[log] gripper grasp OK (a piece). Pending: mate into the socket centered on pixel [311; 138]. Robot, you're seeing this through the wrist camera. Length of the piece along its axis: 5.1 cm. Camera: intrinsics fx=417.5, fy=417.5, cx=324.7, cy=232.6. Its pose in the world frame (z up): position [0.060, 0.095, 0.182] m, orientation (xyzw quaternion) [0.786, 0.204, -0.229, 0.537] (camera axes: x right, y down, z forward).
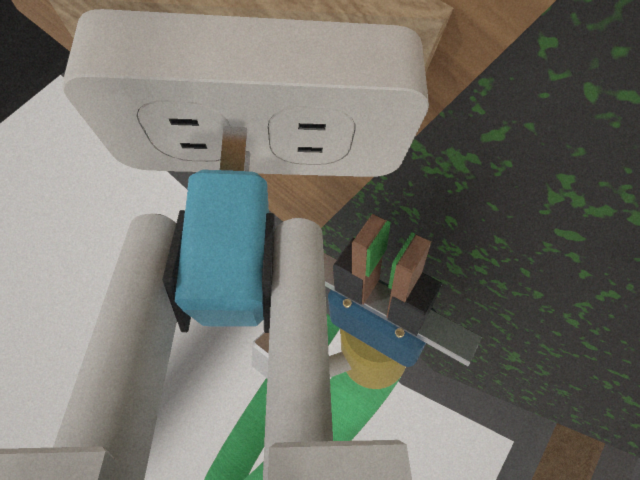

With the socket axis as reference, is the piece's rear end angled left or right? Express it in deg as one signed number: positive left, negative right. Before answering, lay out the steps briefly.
Tip at (237, 139)
50 mm back along its center line: (225, 315)
If it were straight, that would be at (225, 315)
The difference has a component of 0.0 px left
At about 4.14 px/mm, that's 0.0 / 4.14 = 0.0 mm
Its rear end leans asin(0.0 / 50) = 0° that way
Final answer: 0
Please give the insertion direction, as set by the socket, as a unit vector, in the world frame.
[-0.59, 0.00, -0.81]
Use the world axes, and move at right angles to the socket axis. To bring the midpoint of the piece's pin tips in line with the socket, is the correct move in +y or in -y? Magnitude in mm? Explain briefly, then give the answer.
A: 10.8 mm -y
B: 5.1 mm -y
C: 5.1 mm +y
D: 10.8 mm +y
Move right ≈ 21.5 mm, along [0.81, -0.06, -0.59]
Move away from the camera ≈ 3.8 mm, along [-0.05, -1.00, 0.03]
y: 21.5 × -0.06 + 3.8 × -1.0 = -5.1 mm
Final answer: B
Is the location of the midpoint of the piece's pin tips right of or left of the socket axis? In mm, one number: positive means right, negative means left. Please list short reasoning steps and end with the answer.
Tip at (237, 139), socket at (311, 138)
Gap along the axis ≈ 4.4 mm
Pushed straight in, it lands at (238, 126)
Its miss has a component of 72.7 px left
Scale that way ≈ 3.38 px/mm
Offset = 72.7 / 3.38 = 21.5 mm
Final answer: -21.5
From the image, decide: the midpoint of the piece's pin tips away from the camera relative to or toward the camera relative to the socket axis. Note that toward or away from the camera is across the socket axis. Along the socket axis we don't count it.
Toward
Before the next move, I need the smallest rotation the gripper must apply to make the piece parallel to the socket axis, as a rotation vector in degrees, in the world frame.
[0, 0, 0]
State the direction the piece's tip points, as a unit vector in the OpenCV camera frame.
[-0.01, -0.94, 0.34]
